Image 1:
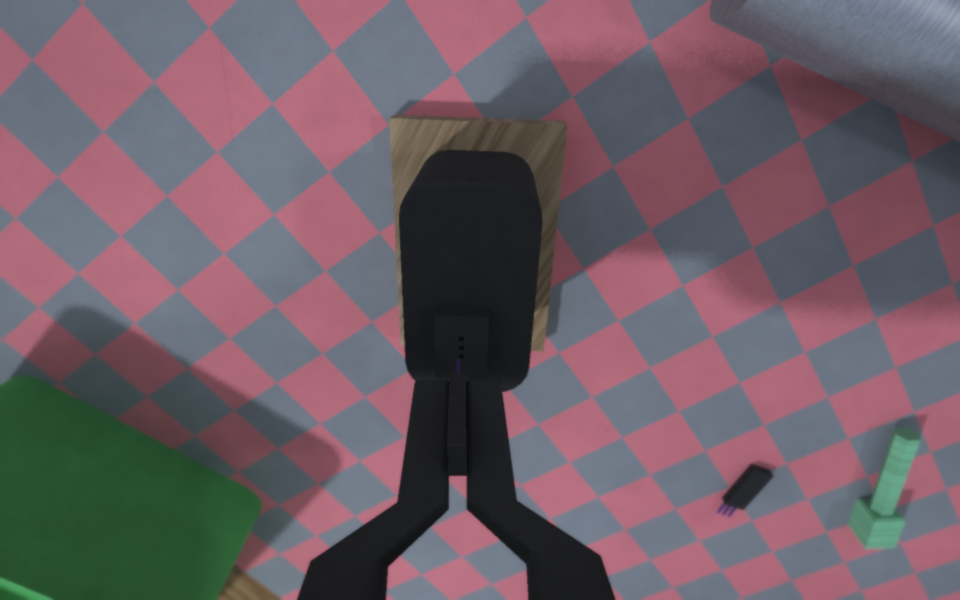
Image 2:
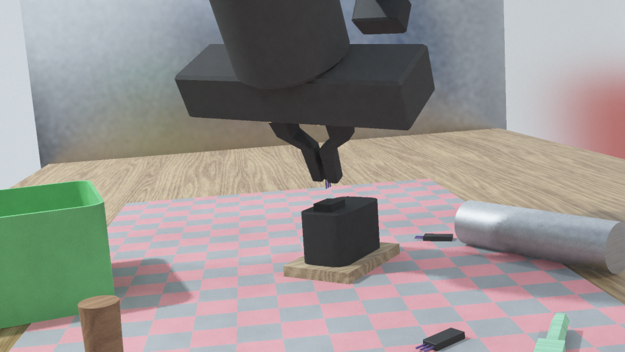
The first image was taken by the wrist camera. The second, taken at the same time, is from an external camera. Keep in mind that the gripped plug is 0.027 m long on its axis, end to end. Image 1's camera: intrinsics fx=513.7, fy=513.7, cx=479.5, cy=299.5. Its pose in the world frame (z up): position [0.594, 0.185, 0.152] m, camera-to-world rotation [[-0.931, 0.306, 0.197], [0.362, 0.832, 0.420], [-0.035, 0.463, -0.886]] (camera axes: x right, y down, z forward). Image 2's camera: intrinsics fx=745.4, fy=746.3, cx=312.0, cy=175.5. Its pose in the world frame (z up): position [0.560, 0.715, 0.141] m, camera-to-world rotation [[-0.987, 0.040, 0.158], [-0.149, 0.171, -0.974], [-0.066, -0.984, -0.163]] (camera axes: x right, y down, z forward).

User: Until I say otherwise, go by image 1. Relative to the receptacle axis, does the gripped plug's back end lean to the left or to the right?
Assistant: Right
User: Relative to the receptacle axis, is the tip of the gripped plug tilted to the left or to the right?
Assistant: Left
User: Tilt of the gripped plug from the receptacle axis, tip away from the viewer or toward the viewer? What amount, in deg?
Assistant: Toward, 3°
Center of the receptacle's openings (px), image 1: [461, 348]
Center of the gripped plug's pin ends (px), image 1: [458, 369]
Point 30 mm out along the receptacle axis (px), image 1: [450, 431]
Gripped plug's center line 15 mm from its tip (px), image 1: [457, 414]
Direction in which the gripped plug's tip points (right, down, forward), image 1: [-0.03, -0.51, 0.86]
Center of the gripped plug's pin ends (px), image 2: [328, 187]
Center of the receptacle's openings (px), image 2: [329, 201]
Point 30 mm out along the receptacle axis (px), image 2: [326, 155]
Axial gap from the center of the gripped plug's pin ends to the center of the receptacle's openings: 9 mm
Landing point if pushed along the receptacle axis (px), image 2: [329, 201]
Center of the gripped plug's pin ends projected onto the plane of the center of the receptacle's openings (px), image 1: [461, 348]
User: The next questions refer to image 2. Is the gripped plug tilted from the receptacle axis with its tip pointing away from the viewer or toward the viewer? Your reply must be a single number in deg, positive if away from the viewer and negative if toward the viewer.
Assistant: 4
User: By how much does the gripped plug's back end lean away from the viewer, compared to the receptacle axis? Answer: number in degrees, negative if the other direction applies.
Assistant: -4
